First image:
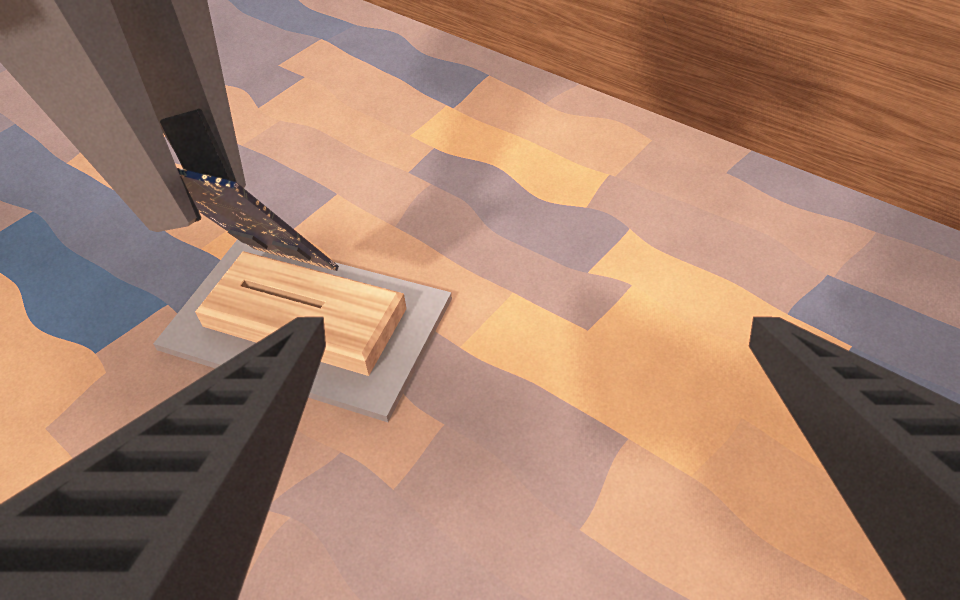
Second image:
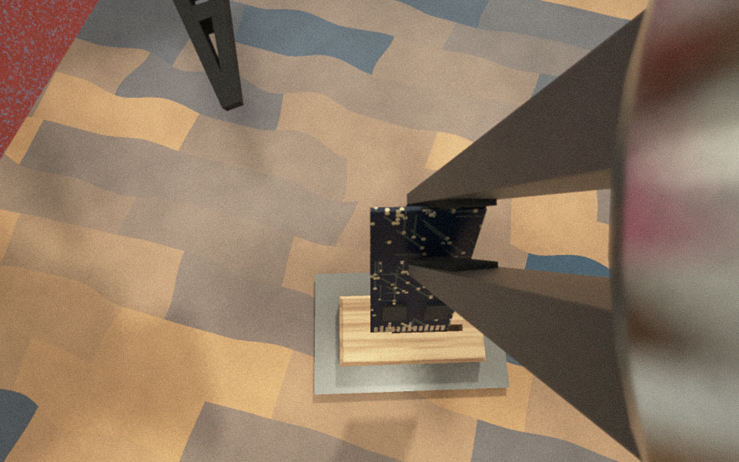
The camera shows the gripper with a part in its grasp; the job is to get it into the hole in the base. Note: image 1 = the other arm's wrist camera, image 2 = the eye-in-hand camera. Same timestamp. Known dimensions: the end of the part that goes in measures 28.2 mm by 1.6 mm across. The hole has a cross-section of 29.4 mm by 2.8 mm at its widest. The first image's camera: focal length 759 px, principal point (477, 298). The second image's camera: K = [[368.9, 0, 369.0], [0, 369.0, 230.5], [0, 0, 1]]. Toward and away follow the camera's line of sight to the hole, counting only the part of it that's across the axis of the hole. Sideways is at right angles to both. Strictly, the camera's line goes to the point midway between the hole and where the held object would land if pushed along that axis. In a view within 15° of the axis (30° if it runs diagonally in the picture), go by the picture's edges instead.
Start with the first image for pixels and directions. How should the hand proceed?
Tilt the part's rear end 17.8° right and 20.4° away from the camera, pivoting on its tip. Move the part 7.4 mm left and 6.5 mm away from the camera. Then guide it straight in.
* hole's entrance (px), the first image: (281, 293)
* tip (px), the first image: (295, 257)
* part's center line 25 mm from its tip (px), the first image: (256, 228)
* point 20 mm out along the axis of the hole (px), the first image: (266, 249)
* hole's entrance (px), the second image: (427, 328)
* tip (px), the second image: (409, 329)
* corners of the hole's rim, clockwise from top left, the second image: (391, 326), (462, 324), (462, 331), (391, 333)
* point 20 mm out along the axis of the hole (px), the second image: (436, 327)
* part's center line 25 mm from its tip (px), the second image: (415, 291)
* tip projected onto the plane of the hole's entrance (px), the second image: (403, 330)
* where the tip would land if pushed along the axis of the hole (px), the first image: (309, 300)
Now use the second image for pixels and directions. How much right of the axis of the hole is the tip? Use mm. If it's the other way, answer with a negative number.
-9.8
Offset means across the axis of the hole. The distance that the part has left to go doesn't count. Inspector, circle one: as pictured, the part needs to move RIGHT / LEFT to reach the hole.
Right
